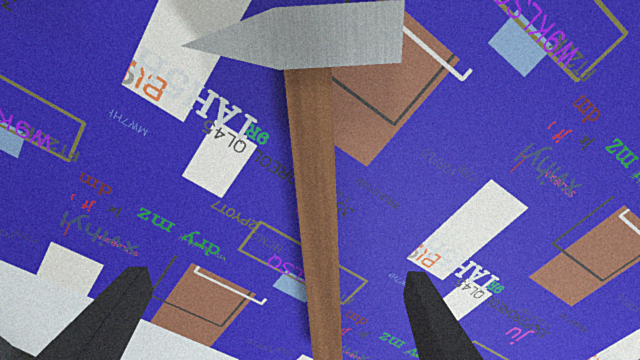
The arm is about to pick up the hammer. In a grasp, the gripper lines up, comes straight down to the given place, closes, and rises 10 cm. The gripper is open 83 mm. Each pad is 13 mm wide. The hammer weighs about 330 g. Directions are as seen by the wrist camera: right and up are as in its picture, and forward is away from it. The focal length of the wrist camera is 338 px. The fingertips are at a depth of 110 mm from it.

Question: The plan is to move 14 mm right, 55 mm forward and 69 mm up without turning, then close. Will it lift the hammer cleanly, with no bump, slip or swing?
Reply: Yes.

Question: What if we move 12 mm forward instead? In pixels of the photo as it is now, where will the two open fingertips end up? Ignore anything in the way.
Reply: [166, 269] and [397, 273]

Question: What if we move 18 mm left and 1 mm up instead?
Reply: [96, 275] and [352, 279]

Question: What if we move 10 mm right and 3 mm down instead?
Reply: [181, 287] and [435, 291]

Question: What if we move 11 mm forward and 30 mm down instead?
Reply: [166, 354] and [397, 357]

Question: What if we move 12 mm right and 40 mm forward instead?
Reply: [222, 252] and [409, 255]

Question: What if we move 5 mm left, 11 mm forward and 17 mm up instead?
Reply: [151, 222] and [383, 227]

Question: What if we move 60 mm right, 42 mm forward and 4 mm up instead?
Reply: [331, 243] and [513, 246]

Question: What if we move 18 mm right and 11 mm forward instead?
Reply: [217, 269] and [448, 273]
